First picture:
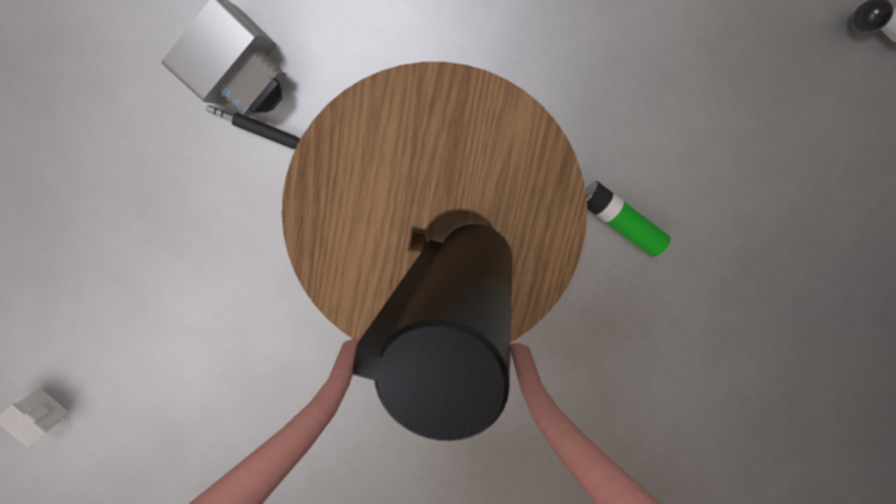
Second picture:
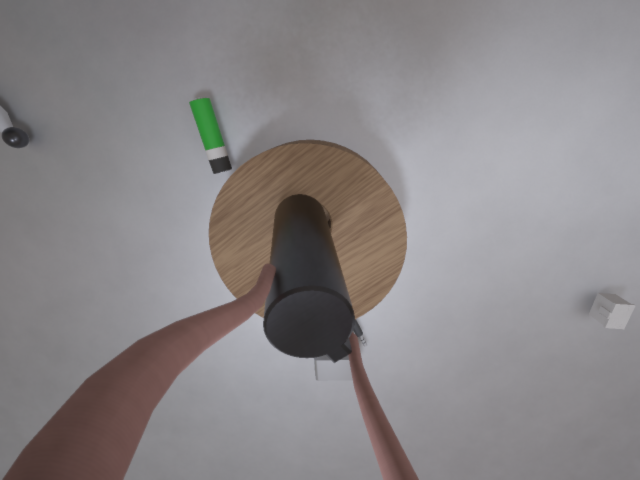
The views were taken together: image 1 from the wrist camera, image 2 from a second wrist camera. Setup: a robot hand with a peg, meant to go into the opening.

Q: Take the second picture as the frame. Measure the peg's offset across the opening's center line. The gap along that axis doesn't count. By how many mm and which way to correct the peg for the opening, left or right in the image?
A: 5 mm right

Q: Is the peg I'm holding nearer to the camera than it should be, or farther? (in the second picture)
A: It's nearer than it should be.

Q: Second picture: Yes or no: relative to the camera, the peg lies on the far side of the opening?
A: No

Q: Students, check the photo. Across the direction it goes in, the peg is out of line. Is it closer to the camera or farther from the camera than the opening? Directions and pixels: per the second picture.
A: Closer

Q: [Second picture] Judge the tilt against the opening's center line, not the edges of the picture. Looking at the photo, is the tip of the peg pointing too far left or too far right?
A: It's pointing too far left.

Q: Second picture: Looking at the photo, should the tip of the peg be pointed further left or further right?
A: It should be pointed further right.

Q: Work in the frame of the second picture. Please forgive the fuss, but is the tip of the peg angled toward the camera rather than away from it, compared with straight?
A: Yes

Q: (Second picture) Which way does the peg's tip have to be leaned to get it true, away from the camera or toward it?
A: Away
